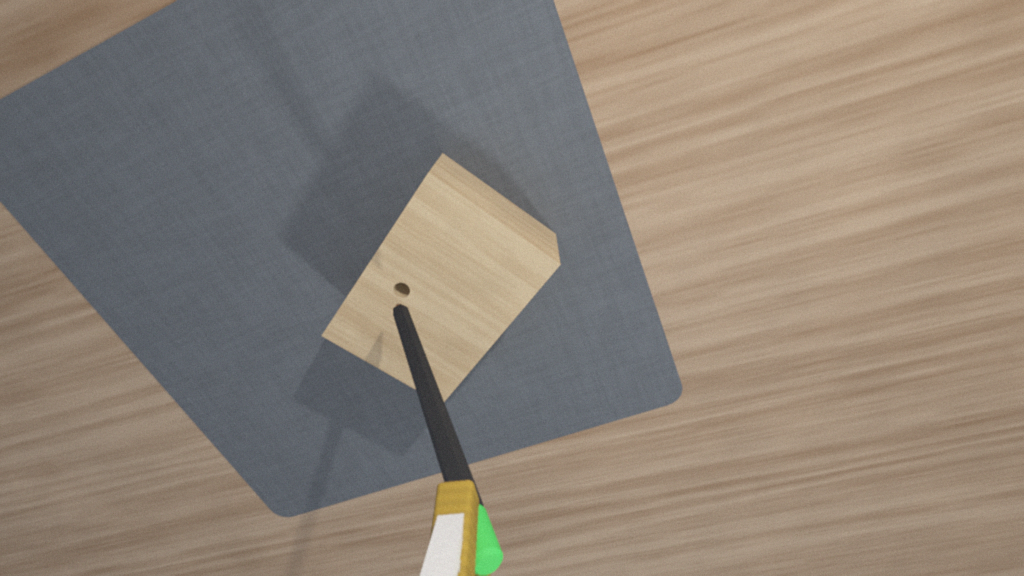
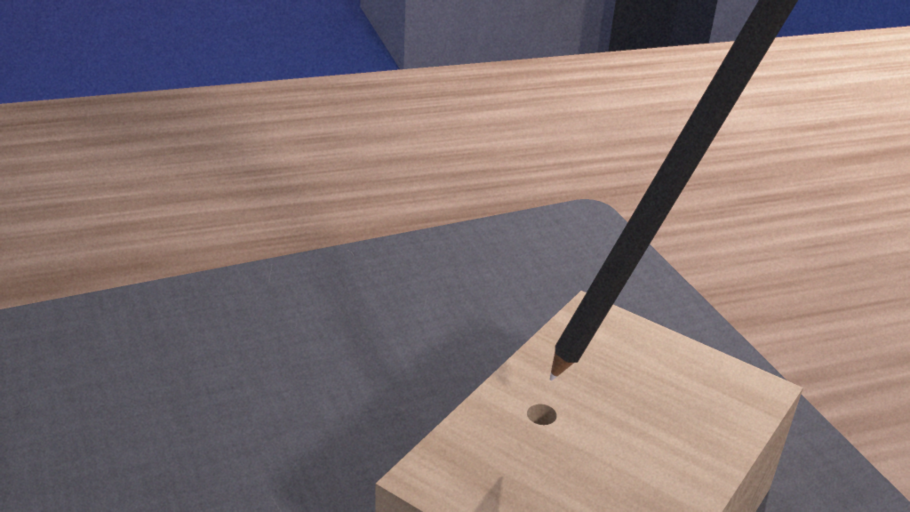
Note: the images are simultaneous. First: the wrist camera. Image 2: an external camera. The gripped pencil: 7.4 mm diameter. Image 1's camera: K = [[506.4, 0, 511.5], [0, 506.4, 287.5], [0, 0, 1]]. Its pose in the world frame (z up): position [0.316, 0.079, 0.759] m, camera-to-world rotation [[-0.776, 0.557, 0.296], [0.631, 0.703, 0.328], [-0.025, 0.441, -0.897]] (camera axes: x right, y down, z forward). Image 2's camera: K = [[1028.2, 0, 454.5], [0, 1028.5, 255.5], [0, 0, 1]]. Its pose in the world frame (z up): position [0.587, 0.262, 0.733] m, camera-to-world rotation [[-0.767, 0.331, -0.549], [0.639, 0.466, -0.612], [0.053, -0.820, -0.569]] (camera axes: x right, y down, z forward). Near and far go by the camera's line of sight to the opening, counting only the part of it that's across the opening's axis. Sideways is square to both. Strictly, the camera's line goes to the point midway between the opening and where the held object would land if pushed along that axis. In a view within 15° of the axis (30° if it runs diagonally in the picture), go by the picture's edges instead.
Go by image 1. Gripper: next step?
Tilt the gripped pencil's back end 16 degrees left and 14 degrees away from the camera, pivoting on its leading end. Move the gripped pencil 0.0011 m left. Then guide it straight in.
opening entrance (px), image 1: (401, 290)
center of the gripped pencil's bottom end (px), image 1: (397, 303)
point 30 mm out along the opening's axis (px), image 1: (386, 321)
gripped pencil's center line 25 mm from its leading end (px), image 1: (405, 326)
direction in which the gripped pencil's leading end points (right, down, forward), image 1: [-0.33, -0.35, 0.88]
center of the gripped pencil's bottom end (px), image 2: (550, 379)
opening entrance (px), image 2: (541, 414)
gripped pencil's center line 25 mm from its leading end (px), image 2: (594, 306)
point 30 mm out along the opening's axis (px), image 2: (553, 328)
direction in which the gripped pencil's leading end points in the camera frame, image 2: [-0.40, 0.79, 0.46]
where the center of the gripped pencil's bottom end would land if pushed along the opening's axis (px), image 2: (545, 415)
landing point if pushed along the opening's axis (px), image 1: (403, 291)
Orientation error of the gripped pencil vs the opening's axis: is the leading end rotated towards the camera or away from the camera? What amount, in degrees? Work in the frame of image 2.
8 degrees towards
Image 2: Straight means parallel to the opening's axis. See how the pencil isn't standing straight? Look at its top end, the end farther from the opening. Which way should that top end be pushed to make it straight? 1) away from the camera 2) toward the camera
2
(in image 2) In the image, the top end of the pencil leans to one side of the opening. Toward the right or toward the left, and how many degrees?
Toward the right, 19°
